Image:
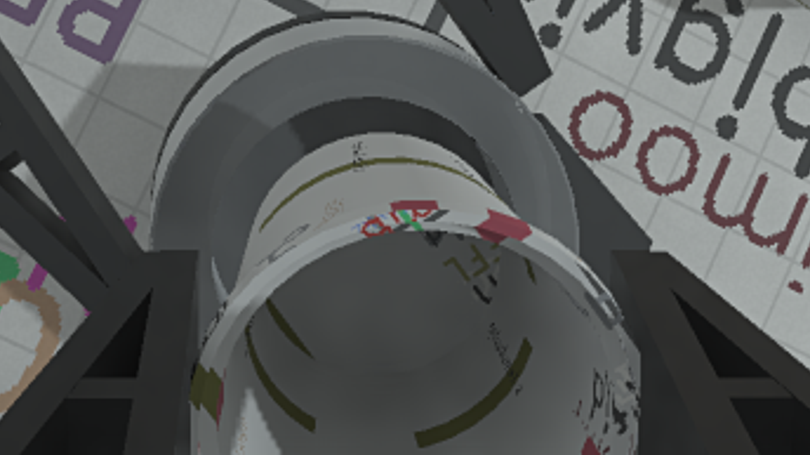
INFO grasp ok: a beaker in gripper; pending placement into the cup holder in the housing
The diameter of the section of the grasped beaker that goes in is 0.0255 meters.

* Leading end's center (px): (378, 258)
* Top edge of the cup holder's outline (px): (366, 97)
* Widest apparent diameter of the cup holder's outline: 310 px
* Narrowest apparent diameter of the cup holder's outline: 302 px
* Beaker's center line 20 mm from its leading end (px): (399, 347)
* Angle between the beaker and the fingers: 3.1°
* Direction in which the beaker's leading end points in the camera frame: [-0.06, -0.20, 0.98]
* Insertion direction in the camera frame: [-0.07, -0.04, 1.00]
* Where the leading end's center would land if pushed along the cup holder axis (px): (367, 232)
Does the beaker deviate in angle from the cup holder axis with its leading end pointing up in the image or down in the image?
Up
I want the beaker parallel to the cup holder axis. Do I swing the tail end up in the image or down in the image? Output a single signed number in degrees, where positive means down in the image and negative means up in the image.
-9.1
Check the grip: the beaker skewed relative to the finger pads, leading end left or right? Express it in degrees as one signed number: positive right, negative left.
-2.6
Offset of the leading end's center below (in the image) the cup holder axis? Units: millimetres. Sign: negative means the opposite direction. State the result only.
-1.9
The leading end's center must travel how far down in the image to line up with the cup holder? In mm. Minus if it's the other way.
+1.9
